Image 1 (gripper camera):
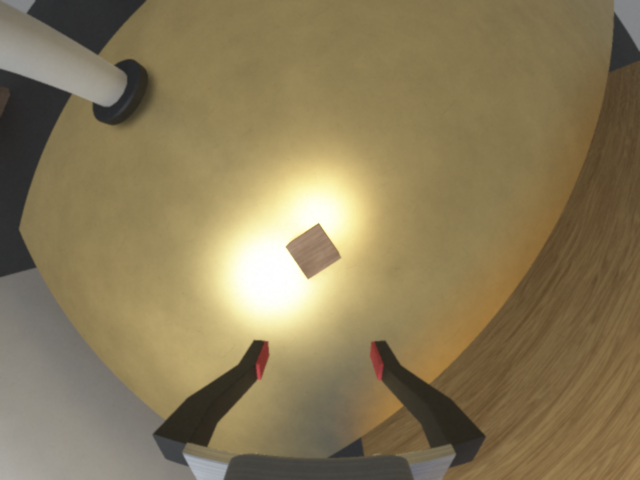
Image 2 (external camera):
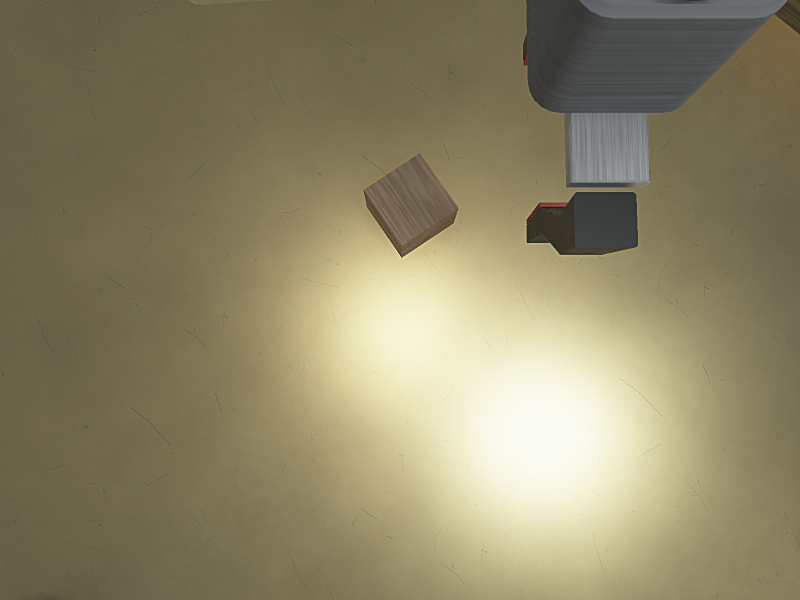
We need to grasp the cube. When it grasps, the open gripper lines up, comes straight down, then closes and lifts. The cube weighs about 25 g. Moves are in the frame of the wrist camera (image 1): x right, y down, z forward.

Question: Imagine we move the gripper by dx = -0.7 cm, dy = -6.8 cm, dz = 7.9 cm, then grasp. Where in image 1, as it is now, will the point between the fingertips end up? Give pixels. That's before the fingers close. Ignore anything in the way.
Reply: [312, 241]

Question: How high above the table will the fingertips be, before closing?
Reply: 1.8 cm

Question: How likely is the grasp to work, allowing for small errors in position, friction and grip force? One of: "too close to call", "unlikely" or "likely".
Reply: too close to call

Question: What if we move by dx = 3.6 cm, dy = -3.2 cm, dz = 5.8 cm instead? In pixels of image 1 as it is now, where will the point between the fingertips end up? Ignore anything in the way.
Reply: [362, 284]

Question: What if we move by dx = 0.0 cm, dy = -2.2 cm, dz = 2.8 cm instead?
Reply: [319, 305]
